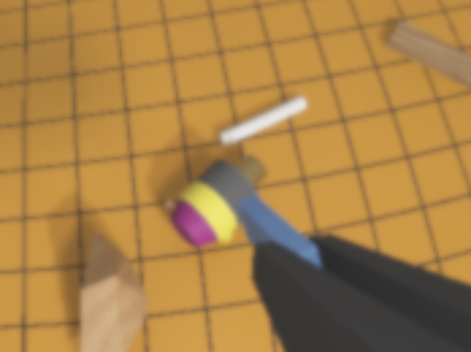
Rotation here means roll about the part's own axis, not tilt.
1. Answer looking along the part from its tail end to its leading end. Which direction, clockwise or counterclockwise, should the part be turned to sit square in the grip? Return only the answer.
Clockwise
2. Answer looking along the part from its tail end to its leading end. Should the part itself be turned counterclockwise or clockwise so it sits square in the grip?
Clockwise
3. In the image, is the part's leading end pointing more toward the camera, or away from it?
Away
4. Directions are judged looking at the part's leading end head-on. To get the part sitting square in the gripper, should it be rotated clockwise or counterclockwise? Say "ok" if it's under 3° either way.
Counterclockwise
